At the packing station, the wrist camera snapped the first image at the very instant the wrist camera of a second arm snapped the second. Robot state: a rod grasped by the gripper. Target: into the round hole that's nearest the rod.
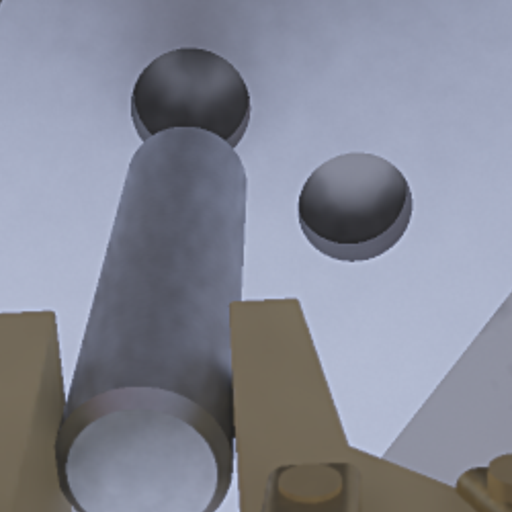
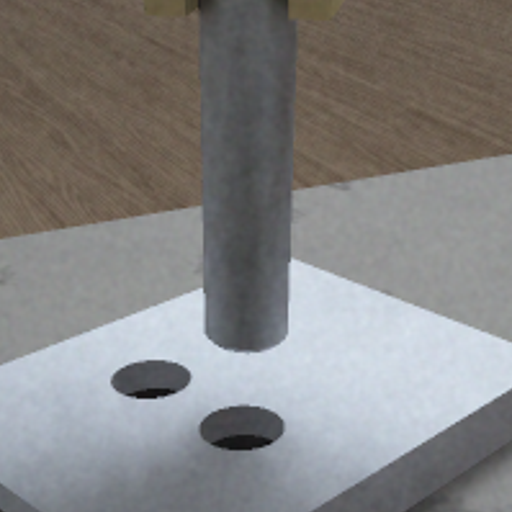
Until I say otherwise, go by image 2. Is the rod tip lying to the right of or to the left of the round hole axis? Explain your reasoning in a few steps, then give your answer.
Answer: Leading end at [246, 337], round hole at [242, 427]
Gap along the axis ≈ 18.7 mm
Pushed straight in, it lands at [249, 415]
Its miss has a component of 7.7 px to the right
Scale that way ≈ 4.64 px/mm
Offset = 7.7 / 4.64 = 1.7 mm
=> right
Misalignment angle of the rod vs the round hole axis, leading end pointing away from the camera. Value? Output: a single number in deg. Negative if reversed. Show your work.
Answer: If it were straight, the rod would be seen about 64° from end-on
It's seen about 64° from end-on
Its rear end leans 64 - 64 = 0°
=> 0
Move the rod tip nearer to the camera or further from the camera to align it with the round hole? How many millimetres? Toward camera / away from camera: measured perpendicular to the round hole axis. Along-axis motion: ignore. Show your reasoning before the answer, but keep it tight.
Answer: Image 2: leading end at [246, 337], round hole at [242, 427]
Image 1: leading end at [187, 181], round hole at [190, 108]
Let g be the gap along the axis, d the offset away from image 2's camera, and s the offset to the right in image 2
s ≈ 1.7 mm
In image 2 it looks 18.5 mm out along the axis: 0.85 g + 0.52 d = 18.5
In image 1 it looks 10.2 mm out along the axis: 0.28 g + 0.9 d + 0.34 s = 10.2
Solving: g = 18.8 mm, d = 4.8 mm
=> 4.8 mm nearer
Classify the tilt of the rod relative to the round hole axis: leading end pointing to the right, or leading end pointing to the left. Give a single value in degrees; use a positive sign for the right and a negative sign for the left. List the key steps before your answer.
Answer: Leading end at [246, 337]
50 mm back along its center line: [248, 84]
If it were straight, that would be at [236, 85]
The difference has a component of 11.4 px to the right
At about 5.58 px/mm, that's 11.4 / 5.58 = 2.0 mm
Its rear end leans asin(2.0 / 50) = 2° that way, so its leading end points to the left
=> -2
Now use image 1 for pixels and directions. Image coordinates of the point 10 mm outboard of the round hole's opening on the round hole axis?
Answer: [189, 128]
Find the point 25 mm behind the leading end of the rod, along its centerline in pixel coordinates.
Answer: [176, 252]
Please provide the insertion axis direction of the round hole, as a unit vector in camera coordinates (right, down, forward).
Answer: [-0.02, -0.50, 0.87]
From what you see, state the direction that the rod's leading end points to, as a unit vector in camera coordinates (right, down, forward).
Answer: [0.02, -0.52, 0.85]
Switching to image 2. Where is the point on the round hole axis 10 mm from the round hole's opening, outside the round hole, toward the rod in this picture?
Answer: [240, 386]
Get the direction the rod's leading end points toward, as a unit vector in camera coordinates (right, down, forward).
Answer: [-0.05, 0.83, 0.56]
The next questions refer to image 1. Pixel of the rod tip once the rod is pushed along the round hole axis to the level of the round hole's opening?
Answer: [189, 140]
